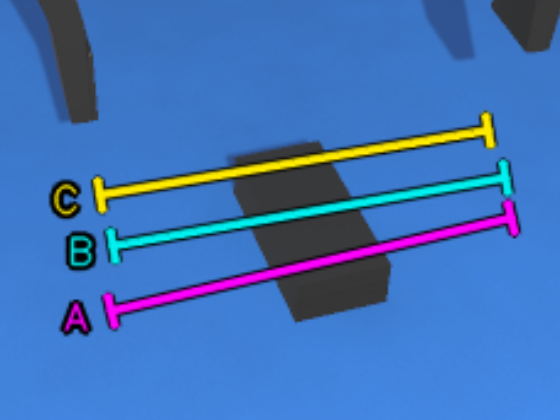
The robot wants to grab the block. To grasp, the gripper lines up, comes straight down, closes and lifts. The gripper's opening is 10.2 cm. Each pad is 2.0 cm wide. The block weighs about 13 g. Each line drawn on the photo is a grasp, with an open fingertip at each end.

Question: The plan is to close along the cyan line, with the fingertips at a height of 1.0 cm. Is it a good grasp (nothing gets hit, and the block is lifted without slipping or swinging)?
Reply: Yes
